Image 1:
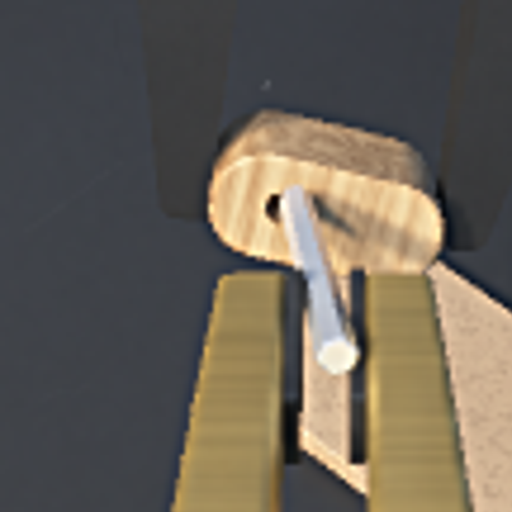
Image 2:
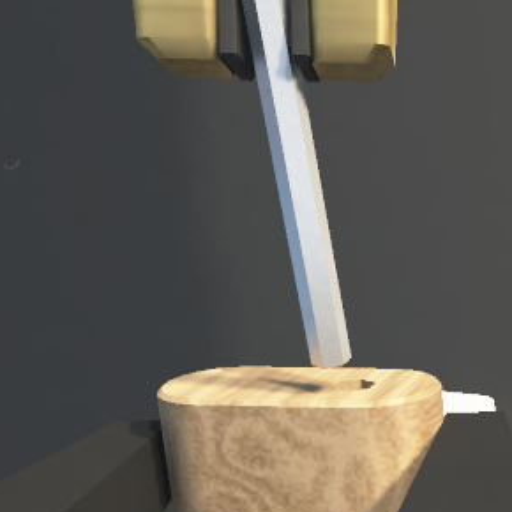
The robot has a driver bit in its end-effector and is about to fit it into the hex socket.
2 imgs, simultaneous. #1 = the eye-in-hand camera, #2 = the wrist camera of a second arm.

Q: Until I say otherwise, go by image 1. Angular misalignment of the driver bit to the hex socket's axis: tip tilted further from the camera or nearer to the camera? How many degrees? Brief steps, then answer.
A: If it were straight, the driver bit would be seen about 23° from end-on
It's seen about 20° from end-on
Its tail end leans 23 - 20 = 3° nearer to the camera, so its tip points further from the camera
=> further, 3°

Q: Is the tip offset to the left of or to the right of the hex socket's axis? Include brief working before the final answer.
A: Tip at (295, 199), hex socket at (281, 208)
Gap along the axis ≈ 2.9 mm
Pushed straight in, it lands at (294, 189)
Its miss has a component of 13.4 px to the right
Scale that way ≈ 8.46 px/mm
Offset = 13.4 / 8.46 = 1.6 mm
=> right

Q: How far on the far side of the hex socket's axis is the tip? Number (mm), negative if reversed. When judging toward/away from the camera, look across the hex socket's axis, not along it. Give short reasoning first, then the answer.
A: Image 1: tip at (295, 199), hex socket at (281, 208)
Image 2: tip at (332, 363), hex socket at (353, 385)
Let g be the gap along the axis, d the offset away from image 1's camera, and s the offset to the right in image 1
s ≈ 1.6 mm
In image 1 it looks -1.0 mm out along the axis: 0.39 g + 0.92 d - 0.01 s = -1.0
In image 2 it looks 2.3 mm out along the axis: 0.97 g + 0.25 d + 0.02 s = 2.3
Solving: g = 2.9 mm, d = -2.3 mm
=> -2.3

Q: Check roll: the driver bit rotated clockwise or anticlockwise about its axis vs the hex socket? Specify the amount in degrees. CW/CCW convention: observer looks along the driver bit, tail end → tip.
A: Can't tell exactly from this view: probably between 31° clockwise and 6° anticlockwise. I'd look again from closer, or from another side.
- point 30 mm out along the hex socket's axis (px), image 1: (283, 327)
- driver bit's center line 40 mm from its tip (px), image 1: (334, 342)
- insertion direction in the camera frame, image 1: [-0.04, -0.30, 0.95]
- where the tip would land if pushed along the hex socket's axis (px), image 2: (334, 392)
